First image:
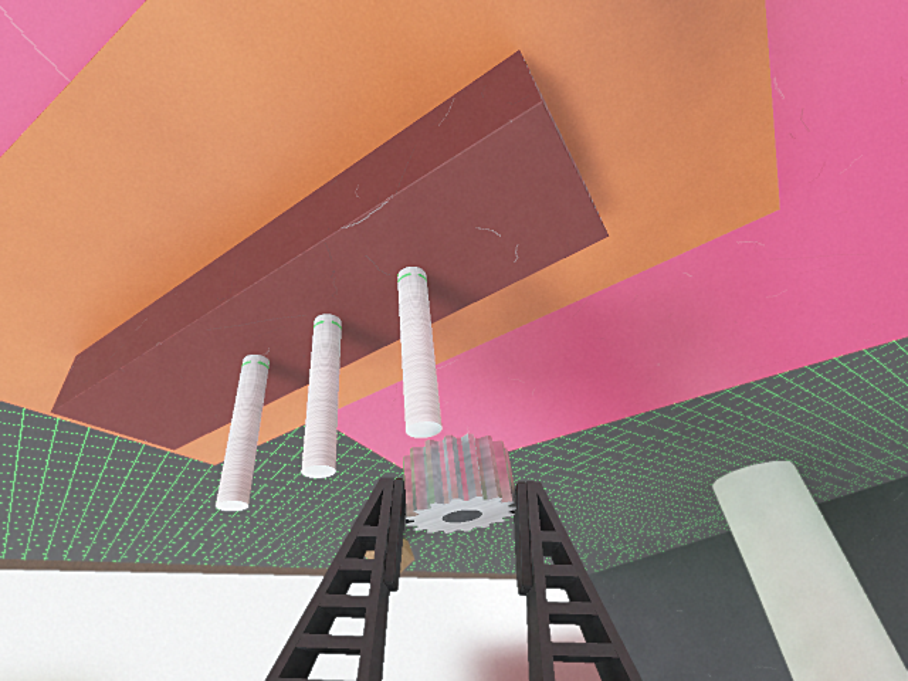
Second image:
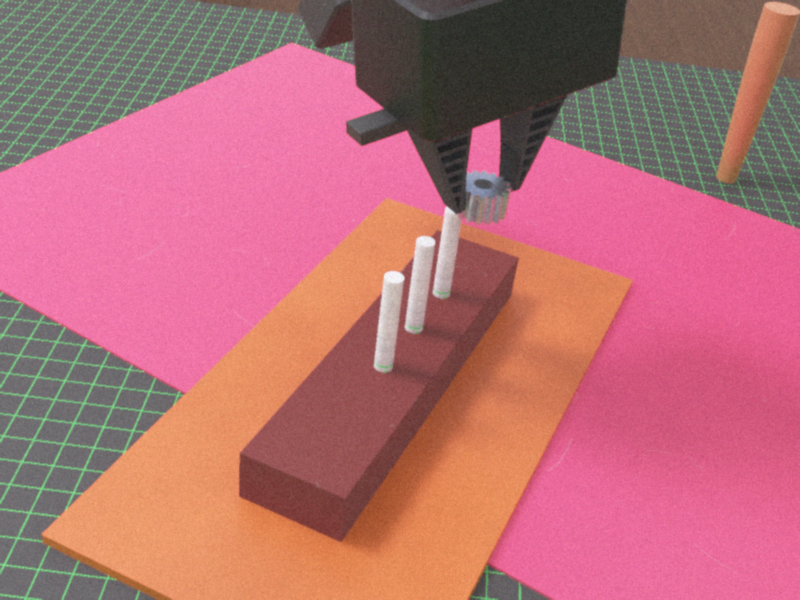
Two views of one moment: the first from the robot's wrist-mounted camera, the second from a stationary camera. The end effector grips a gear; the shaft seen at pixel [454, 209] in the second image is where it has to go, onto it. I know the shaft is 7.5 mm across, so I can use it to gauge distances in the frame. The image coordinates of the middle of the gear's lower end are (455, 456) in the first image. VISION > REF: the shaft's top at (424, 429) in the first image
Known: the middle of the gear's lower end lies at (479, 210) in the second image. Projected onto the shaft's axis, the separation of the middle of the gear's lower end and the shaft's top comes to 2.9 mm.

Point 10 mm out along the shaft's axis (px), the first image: (427, 477)
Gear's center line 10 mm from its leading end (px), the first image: (460, 502)
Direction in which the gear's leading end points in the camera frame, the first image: [-0.11, -0.79, 0.60]
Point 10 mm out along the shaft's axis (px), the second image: (457, 188)
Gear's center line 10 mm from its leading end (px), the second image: (482, 189)
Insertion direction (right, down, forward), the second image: [-0.10, 0.81, 0.58]
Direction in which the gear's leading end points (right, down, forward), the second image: [-0.10, 0.81, 0.58]
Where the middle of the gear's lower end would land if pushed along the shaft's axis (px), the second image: (478, 216)
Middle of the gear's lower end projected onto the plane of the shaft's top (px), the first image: (453, 444)
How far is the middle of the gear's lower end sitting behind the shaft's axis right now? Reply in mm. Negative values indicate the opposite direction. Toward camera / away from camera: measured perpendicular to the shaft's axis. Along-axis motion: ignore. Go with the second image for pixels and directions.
-2.7
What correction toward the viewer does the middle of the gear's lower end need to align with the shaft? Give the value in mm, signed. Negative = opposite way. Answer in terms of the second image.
-2.7
